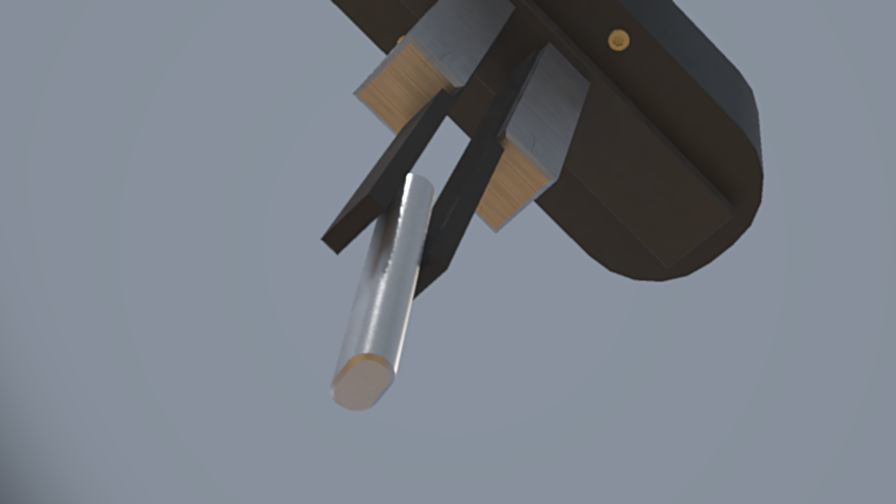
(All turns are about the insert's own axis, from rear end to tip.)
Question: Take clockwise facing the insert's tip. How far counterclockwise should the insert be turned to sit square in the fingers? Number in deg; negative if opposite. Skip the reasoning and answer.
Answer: -9
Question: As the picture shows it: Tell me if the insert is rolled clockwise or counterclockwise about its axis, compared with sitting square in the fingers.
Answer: counterclockwise
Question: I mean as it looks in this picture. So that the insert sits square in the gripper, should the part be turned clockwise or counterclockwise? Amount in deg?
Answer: clockwise, 9°
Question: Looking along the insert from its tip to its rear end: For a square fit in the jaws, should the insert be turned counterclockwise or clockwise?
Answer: clockwise
